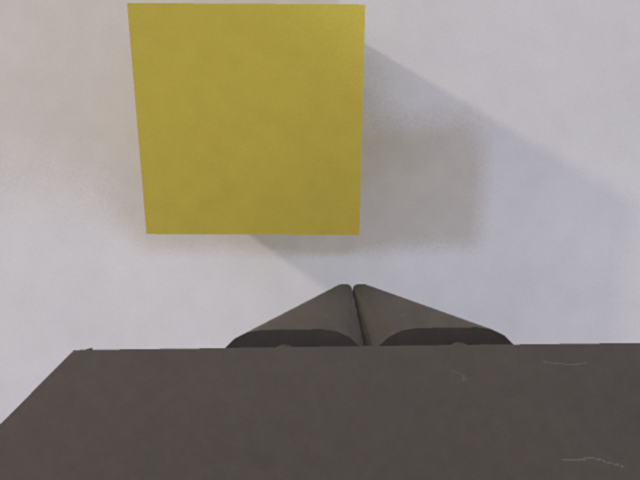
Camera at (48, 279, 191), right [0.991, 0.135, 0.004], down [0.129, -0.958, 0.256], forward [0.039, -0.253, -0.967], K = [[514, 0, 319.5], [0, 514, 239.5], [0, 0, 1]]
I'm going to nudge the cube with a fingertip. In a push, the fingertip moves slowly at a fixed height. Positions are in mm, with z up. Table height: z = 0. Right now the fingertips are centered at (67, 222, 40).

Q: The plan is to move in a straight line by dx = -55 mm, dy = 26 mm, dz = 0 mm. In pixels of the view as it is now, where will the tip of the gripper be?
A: (182, 196)

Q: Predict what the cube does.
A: It slides, and turns clockwise by about 20° (seen from above).

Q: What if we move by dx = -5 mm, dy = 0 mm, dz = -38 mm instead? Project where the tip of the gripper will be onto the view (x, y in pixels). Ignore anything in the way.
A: (333, 261)

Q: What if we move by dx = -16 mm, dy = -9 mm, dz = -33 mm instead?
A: (300, 282)

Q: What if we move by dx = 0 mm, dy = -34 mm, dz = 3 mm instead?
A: (336, 400)

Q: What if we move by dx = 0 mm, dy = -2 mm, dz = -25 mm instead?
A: (346, 279)
